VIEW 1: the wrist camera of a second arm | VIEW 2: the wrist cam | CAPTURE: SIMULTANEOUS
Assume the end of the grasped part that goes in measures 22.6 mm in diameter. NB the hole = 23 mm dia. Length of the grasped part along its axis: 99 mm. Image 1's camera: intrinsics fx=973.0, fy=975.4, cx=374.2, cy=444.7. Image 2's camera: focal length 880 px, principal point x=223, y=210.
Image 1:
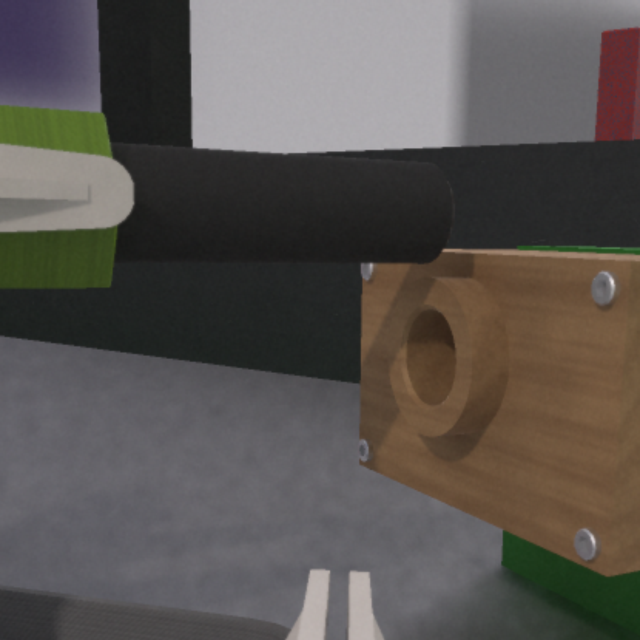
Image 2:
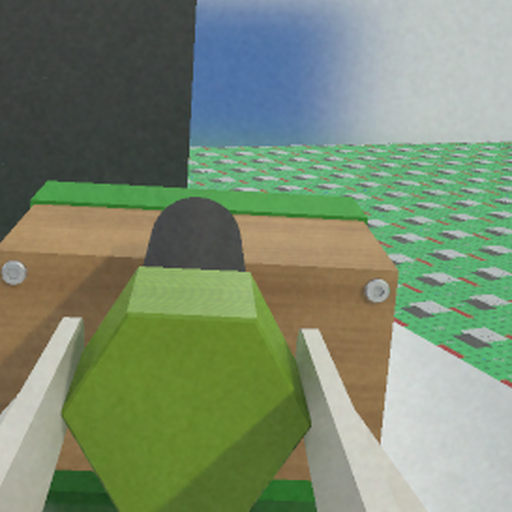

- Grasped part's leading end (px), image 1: x=432, y=214
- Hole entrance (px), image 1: x=427, y=357
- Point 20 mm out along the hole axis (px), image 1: x=352, y=361
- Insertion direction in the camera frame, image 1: [0.88, -0.08, 0.48]
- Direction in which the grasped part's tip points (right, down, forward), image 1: [0.88, -0.08, 0.48]
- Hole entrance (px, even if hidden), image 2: x=187, y=362
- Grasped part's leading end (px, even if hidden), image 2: x=196, y=239
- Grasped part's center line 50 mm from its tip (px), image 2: x=192, y=305
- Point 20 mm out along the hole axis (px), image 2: x=185, y=395
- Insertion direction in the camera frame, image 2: [-0.02, -0.23, 0.97]
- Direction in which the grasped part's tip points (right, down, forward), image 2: [-0.02, -0.23, 0.97]
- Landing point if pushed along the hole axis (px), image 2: x=196, y=238
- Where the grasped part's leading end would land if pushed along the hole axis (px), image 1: x=433, y=214

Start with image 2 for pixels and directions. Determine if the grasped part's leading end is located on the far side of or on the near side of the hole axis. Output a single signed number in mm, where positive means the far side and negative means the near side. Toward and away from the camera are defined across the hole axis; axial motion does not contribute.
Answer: -33.3

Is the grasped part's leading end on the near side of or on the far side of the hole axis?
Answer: Near side

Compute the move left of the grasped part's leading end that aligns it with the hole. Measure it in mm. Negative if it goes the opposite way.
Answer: 0.5

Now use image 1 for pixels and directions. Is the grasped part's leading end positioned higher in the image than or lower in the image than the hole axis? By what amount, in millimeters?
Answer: Higher, 33.2 mm

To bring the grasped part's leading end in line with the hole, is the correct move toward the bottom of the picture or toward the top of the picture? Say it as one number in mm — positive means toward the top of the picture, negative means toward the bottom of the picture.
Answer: -33.2
